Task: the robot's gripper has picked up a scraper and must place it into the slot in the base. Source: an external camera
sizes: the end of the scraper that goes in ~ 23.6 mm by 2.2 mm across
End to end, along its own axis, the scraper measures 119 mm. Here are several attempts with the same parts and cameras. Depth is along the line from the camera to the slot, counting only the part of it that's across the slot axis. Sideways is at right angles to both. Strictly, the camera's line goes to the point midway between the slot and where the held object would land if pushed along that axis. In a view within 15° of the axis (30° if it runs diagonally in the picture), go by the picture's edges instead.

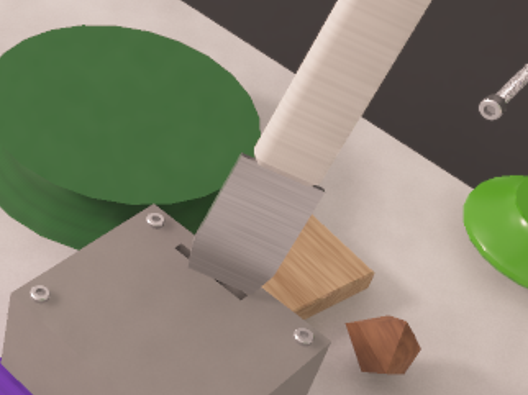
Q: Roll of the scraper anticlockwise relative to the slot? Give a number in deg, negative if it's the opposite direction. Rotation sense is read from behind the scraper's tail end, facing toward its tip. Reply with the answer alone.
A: 36
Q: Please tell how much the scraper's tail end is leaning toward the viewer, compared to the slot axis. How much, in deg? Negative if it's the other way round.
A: -18
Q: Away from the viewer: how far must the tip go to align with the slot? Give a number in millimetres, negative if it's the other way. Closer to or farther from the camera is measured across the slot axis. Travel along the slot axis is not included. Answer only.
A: 5
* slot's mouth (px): (210, 271)
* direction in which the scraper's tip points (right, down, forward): [-0.38, 0.82, 0.43]

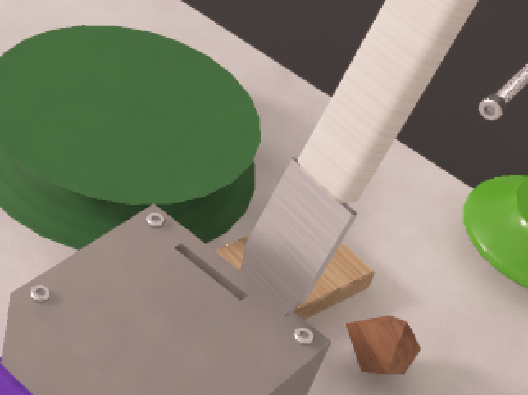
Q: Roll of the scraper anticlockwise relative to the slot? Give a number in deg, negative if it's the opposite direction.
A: -16
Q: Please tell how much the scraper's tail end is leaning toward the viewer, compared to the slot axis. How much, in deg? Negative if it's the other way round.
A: -16
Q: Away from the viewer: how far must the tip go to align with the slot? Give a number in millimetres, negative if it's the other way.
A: 5
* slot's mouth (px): (210, 271)
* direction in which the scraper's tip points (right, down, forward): [-0.34, 0.81, 0.47]

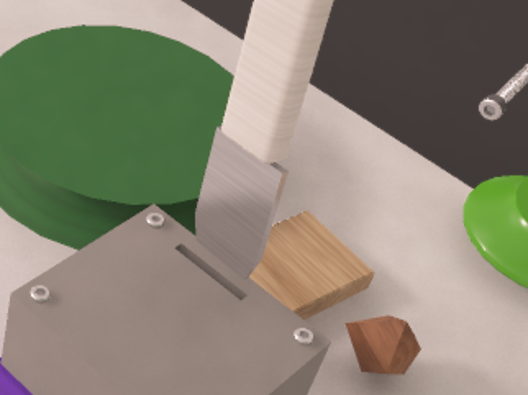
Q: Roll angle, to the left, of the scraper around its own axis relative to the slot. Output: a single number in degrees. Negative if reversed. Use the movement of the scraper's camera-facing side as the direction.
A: 8
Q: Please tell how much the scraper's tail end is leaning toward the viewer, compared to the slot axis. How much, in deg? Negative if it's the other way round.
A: -9
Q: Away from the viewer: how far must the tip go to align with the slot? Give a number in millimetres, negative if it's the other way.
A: 1
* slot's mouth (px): (210, 271)
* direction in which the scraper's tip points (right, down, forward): [-0.13, 0.83, 0.54]

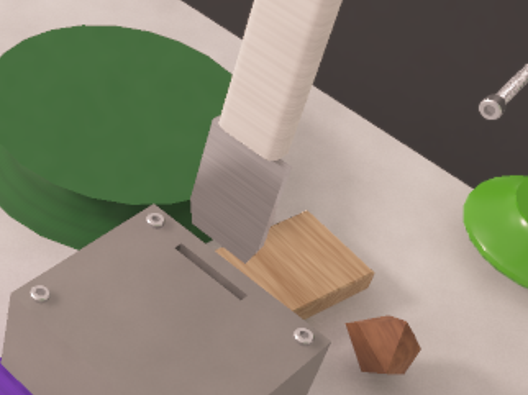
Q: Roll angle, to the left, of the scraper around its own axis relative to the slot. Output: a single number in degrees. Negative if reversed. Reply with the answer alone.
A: 0
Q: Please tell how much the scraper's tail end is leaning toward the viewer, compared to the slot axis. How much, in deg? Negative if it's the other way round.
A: 0
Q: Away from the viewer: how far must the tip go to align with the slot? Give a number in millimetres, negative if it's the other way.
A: 0
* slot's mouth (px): (210, 271)
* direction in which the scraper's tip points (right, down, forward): [-0.11, 0.74, 0.67]

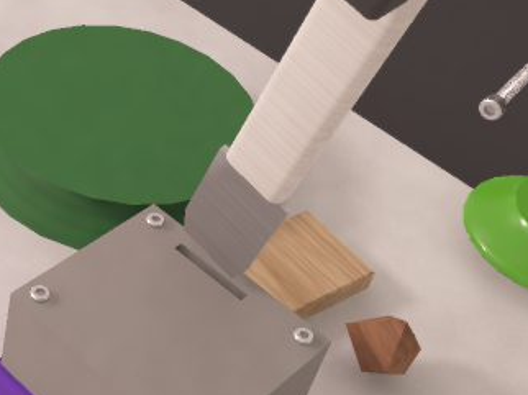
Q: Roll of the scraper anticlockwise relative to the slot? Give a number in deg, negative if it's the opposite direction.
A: 0
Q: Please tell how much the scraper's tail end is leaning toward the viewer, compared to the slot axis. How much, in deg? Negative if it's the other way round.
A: 9
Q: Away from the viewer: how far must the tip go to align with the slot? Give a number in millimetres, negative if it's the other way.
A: -2
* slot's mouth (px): (210, 271)
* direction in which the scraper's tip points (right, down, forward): [-0.21, 0.58, 0.79]

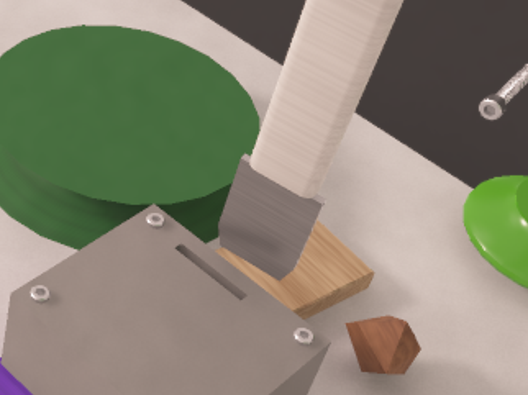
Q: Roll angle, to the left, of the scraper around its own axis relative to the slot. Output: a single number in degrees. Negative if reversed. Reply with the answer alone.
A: -11
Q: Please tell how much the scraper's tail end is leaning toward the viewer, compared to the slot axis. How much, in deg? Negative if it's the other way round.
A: 7
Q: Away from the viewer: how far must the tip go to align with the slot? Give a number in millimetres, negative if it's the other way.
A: -6
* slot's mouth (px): (210, 271)
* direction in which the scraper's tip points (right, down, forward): [-0.09, 0.65, 0.75]
